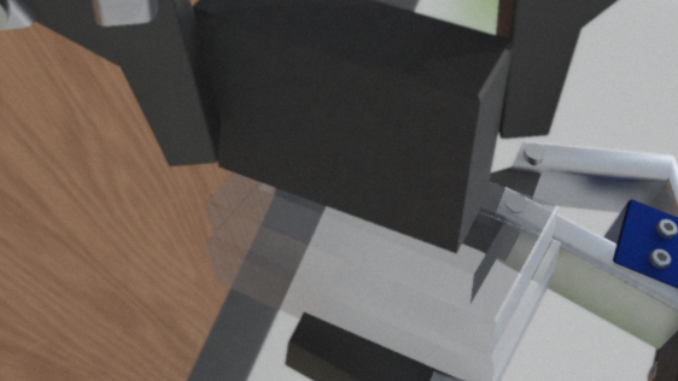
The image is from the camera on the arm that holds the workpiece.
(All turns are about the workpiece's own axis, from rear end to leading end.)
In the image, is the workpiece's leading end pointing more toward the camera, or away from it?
Away

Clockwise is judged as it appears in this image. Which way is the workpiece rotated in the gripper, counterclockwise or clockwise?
Clockwise

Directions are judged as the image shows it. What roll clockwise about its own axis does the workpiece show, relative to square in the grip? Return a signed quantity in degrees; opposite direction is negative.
+29

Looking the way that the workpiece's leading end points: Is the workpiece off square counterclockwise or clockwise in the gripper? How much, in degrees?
29° clockwise
